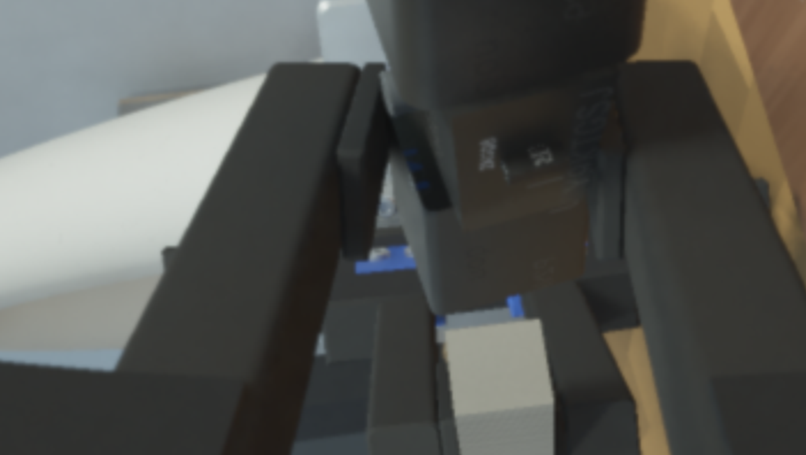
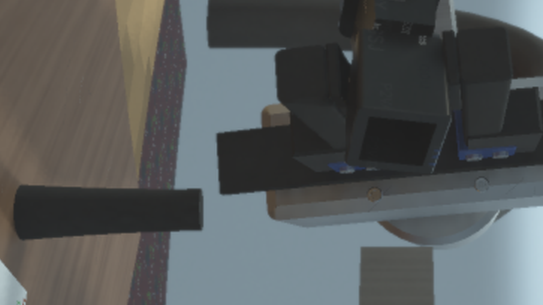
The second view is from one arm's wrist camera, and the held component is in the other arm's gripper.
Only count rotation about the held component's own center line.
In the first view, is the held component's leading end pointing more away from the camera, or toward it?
Away
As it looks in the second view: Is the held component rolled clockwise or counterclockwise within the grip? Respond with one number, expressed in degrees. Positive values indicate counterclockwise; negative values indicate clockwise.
-18
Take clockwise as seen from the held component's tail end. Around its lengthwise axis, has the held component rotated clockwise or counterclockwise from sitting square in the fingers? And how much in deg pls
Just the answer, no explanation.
18° counterclockwise
